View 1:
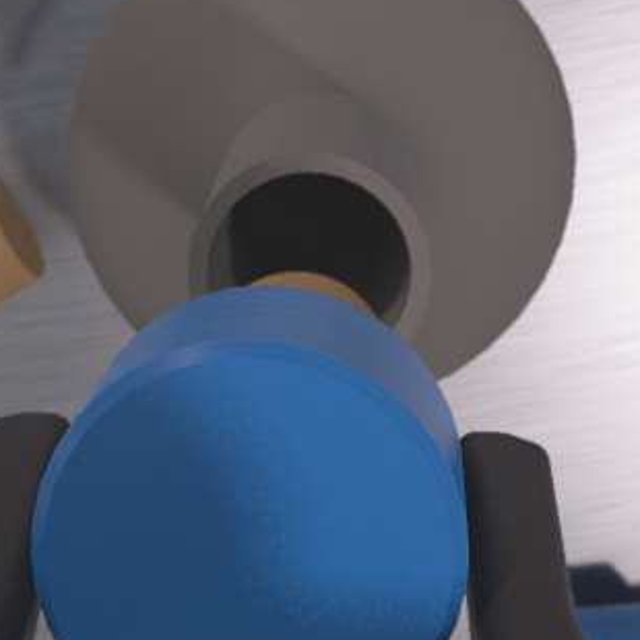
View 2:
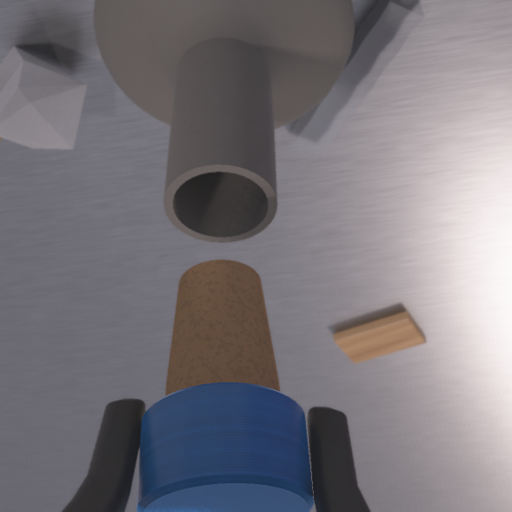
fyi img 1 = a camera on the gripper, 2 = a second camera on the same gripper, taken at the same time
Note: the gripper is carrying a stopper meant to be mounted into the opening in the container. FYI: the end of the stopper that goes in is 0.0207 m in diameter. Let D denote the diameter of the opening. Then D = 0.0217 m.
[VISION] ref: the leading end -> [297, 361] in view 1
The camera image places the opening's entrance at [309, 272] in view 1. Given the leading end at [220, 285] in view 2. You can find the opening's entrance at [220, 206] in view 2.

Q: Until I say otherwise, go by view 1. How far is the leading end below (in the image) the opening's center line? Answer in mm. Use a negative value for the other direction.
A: 2

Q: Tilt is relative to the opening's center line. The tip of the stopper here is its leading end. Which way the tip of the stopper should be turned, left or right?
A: It should be turned to the left.

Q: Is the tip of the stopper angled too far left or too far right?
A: Too far right

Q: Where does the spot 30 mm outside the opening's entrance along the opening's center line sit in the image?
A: [300, 354]

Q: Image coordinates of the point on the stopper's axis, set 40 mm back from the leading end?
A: [256, 523]

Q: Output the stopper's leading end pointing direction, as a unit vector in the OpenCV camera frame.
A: [0.04, -0.11, 0.99]

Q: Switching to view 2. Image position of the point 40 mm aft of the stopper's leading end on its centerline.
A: [225, 476]

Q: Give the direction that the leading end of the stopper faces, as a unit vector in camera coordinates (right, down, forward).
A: [-0.06, -0.78, 0.63]

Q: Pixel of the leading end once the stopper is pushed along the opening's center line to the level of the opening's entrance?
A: [222, 198]

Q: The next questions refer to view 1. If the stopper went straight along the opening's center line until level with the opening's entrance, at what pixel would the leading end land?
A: [305, 294]
